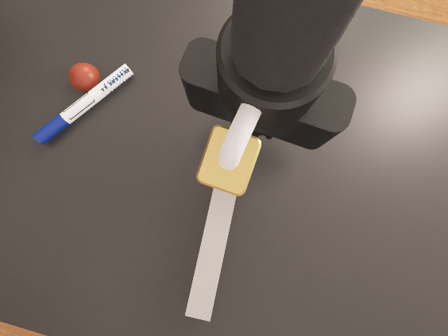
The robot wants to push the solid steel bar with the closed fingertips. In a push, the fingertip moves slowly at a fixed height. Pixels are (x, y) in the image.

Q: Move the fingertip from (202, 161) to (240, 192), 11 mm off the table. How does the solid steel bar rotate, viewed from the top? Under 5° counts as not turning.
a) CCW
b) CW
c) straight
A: b
